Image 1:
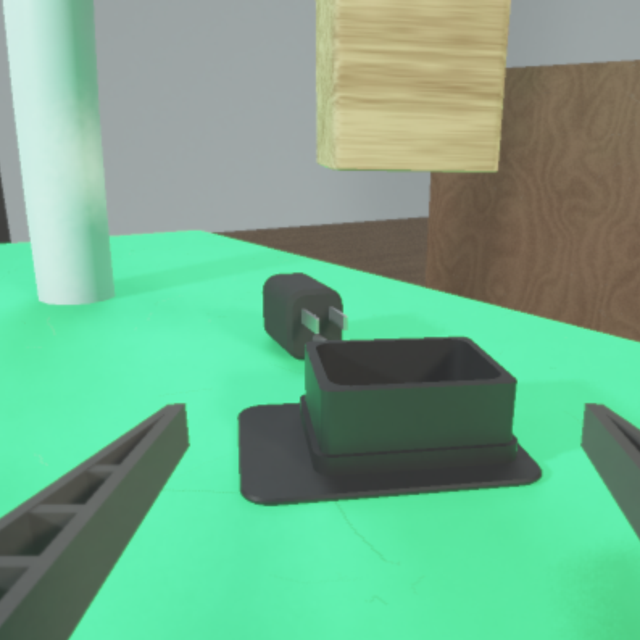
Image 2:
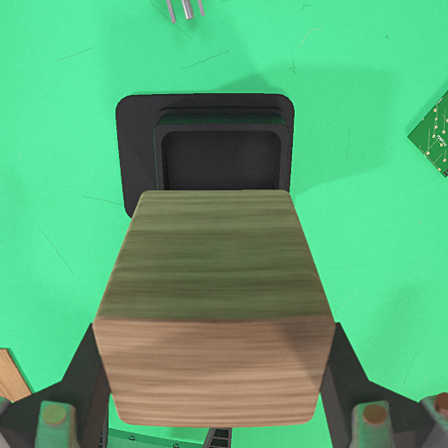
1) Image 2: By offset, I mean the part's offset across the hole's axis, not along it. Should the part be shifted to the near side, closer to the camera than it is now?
No
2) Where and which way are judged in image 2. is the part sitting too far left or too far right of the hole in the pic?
too far left
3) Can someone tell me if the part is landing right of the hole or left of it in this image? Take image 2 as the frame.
It's landing left of it.
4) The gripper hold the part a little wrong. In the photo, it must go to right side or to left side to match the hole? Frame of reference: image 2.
Right side
